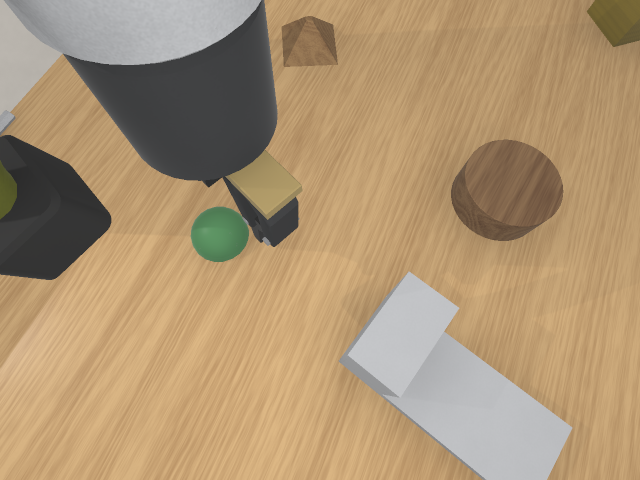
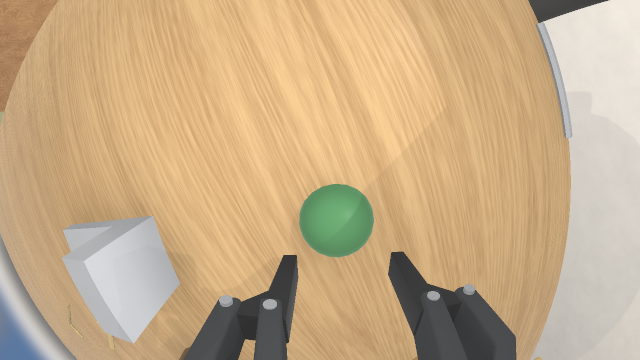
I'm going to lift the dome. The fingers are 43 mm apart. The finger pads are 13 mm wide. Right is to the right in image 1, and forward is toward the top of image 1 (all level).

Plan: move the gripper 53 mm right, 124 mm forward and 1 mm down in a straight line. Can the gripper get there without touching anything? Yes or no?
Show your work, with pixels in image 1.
Path of the gripper's tip: (239, 204) to (326, 50)
Height above the table: 9 mm to 8 mm
After 108 mm, a finger hits the pyramid at (292, 49).
Answer: No
